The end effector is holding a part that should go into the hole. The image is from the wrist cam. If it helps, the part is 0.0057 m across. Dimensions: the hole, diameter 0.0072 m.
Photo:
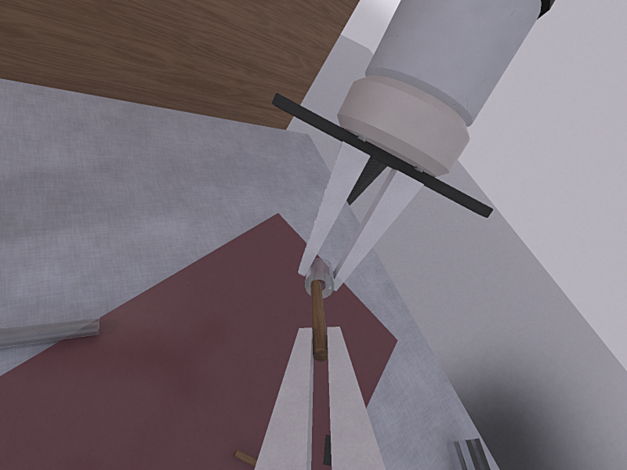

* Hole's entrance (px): (319, 285)
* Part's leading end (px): (315, 284)
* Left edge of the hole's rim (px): (313, 285)
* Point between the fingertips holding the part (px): (320, 337)
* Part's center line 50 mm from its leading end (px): (320, 345)
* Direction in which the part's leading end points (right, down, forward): [-0.03, -0.30, 0.95]
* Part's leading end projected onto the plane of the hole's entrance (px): (316, 278)
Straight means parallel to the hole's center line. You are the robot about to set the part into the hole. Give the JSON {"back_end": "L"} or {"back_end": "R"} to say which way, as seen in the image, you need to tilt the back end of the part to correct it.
{"back_end": "L"}
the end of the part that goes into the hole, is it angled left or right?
left
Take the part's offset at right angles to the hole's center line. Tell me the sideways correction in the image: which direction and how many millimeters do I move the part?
Right, 2.1 mm
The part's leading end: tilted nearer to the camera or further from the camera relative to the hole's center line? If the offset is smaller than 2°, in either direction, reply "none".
Nearer
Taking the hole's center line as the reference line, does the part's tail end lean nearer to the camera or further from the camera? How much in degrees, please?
Further, 3.6°
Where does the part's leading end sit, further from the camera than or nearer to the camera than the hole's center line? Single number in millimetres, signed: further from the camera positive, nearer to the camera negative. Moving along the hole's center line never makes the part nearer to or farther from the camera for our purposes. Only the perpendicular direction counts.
-4.4
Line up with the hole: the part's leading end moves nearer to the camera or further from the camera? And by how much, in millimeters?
Further, 4.4 mm
